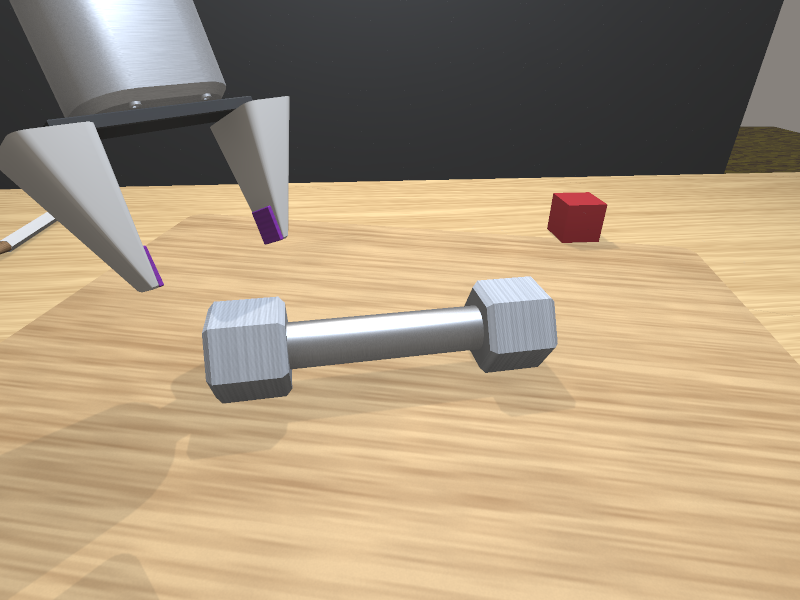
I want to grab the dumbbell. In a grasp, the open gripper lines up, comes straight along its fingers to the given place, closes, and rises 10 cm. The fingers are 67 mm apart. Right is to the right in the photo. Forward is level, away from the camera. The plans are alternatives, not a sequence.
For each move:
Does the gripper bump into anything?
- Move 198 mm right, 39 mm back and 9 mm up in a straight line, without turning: No.
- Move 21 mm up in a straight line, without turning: No.
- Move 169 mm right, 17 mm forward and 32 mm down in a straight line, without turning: Yes.
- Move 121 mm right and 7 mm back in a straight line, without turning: No.
